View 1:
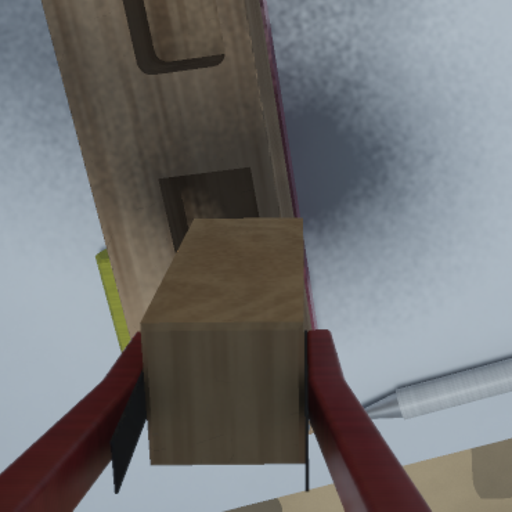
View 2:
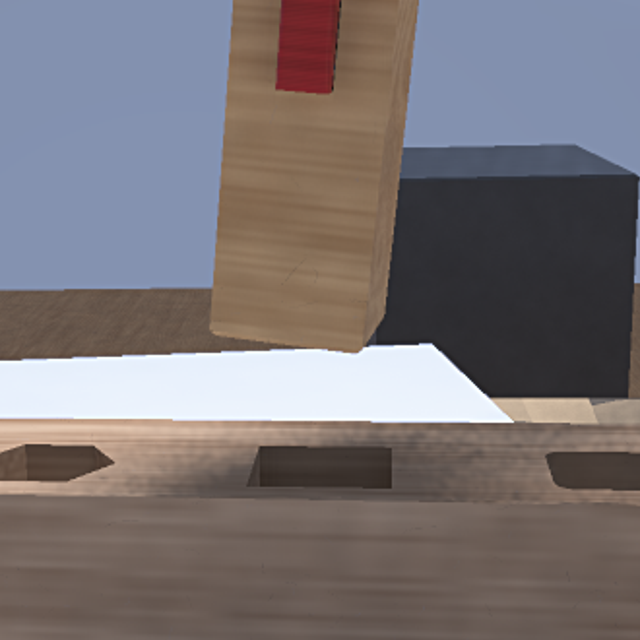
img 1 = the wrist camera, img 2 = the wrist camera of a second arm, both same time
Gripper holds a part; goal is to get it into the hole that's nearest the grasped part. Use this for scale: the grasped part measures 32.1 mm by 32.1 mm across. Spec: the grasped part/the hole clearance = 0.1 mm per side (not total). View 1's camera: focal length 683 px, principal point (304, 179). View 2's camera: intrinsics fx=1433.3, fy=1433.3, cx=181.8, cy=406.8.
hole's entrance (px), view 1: (212, 215)
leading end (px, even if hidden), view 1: (250, 268)
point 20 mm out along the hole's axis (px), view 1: (203, 240)
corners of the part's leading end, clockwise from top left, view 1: (198, 221), (299, 220), (300, 313), (203, 313)
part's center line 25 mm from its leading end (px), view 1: (243, 302)
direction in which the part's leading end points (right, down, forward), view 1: [0.00, -0.24, 0.97]
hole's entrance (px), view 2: (322, 466)
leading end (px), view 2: (299, 328)
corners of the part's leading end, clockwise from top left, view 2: (216, 335), (248, 305), (377, 321), (356, 354)
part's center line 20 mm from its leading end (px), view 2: (307, 237)
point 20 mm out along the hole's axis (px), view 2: (321, 382)
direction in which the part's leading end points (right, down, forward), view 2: [-0.06, 0.95, 0.31]
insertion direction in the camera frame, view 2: [0.03, 0.97, 0.25]
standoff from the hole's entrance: 36 mm
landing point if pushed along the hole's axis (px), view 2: (300, 487)
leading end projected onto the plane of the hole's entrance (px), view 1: (260, 220)

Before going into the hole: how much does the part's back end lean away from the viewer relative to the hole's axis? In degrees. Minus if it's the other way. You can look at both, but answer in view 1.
-6

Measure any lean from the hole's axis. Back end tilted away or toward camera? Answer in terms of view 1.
toward

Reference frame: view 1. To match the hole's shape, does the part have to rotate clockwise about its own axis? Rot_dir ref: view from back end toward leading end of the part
no

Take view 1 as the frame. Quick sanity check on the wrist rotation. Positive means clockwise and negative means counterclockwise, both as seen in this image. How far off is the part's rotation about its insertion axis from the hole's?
8°

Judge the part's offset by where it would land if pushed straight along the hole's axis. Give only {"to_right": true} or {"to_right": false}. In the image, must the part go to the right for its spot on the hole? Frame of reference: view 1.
{"to_right": false}

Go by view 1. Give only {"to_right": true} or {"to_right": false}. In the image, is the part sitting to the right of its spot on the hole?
{"to_right": true}

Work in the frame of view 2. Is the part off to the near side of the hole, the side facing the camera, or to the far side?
near

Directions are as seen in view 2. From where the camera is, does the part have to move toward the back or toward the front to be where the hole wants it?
back

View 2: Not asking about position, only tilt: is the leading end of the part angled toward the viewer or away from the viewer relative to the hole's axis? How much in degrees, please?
3° away
